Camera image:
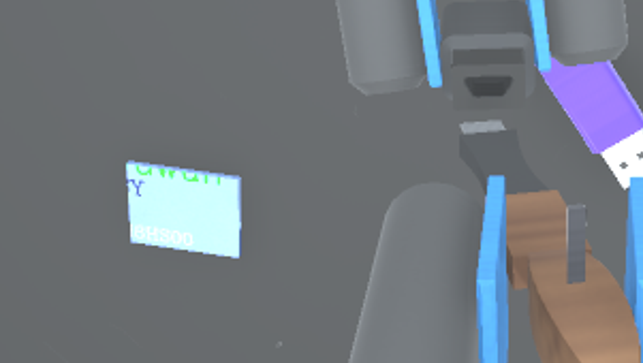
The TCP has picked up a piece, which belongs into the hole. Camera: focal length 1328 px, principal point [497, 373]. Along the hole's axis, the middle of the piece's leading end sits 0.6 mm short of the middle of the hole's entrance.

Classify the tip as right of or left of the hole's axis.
left
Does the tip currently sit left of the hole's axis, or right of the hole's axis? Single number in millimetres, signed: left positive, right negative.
1
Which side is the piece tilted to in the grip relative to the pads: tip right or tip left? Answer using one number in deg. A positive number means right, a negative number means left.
-13.8
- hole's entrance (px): [488, 87]
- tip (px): [480, 128]
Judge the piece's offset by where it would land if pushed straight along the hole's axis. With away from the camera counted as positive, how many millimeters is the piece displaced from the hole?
5 mm
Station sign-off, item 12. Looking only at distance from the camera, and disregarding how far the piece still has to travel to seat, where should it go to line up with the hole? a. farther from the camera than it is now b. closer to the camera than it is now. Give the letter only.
b
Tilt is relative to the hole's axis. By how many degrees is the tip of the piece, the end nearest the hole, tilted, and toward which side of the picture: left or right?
9.9° to the left
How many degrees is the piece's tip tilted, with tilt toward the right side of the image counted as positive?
-9.9°
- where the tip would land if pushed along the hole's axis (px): [480, 126]
